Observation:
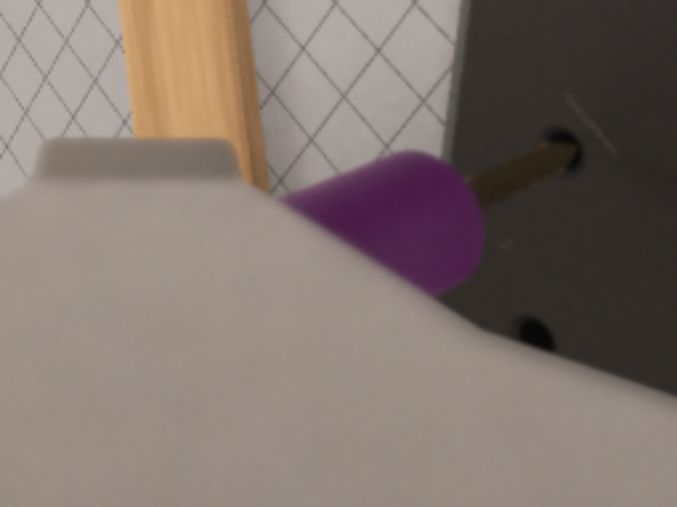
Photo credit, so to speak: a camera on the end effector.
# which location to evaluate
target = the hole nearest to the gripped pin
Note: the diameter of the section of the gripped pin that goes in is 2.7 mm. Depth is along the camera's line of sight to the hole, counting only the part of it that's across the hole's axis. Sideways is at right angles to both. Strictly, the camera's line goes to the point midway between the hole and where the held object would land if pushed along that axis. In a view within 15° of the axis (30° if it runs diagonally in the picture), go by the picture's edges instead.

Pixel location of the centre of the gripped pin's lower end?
(575, 147)
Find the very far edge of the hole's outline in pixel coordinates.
(543, 159)
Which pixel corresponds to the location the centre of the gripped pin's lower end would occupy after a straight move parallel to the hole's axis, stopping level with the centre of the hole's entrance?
(581, 145)
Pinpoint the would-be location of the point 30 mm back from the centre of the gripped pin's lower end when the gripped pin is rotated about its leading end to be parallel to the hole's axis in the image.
(365, 232)
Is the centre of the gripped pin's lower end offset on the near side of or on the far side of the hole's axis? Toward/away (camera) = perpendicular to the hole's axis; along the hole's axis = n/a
Near side
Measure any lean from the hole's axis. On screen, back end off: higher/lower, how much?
Lower, 2°
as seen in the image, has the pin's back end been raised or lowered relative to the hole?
it's been lowered.
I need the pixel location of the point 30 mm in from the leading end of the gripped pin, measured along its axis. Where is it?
(375, 241)
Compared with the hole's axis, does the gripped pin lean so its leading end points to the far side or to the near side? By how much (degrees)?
Far side, 1°
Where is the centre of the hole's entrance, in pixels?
(559, 152)
